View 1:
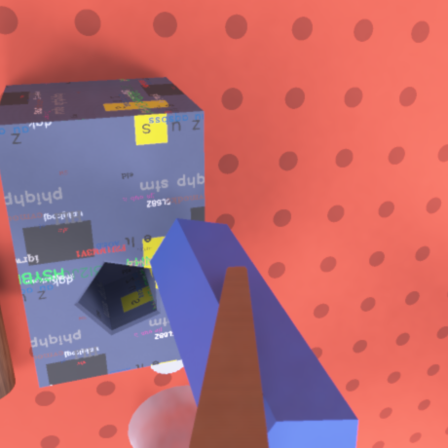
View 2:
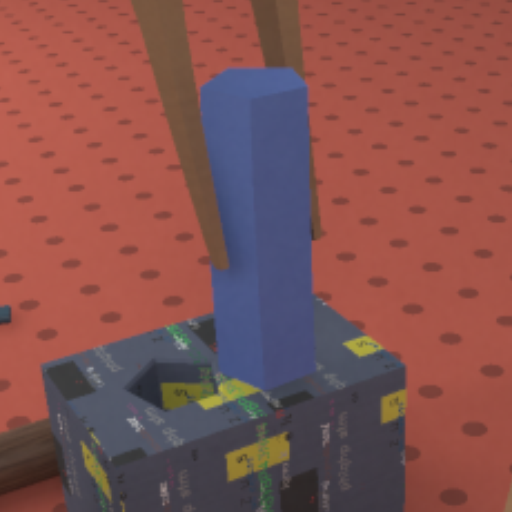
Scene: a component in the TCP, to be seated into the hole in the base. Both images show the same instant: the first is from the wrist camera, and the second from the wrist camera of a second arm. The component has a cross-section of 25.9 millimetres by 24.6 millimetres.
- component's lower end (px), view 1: (193, 253)
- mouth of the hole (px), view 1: (122, 296)
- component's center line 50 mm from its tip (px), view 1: (246, 361)
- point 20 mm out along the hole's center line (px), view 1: (130, 333)
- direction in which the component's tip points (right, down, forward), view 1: [-0.28, -0.41, 0.87]
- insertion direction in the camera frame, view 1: [-0.29, -0.40, 0.87]
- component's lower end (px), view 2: (268, 363)
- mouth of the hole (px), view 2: (175, 381)
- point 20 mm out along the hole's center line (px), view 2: (169, 319)
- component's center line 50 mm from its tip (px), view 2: (259, 191)
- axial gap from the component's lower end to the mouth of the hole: 11 mm
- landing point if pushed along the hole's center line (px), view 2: (270, 397)
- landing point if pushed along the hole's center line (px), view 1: (185, 237)
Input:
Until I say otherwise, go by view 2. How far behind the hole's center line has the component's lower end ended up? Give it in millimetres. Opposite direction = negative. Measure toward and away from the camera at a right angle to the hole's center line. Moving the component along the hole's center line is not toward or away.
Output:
-12
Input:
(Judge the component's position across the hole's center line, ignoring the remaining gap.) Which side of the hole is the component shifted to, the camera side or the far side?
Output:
The camera side, 12 mm.
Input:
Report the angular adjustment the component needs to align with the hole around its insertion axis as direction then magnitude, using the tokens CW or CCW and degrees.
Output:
CW 3
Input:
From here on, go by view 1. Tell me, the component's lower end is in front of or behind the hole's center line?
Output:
in front
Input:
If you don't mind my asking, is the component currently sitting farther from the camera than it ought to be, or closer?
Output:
closer
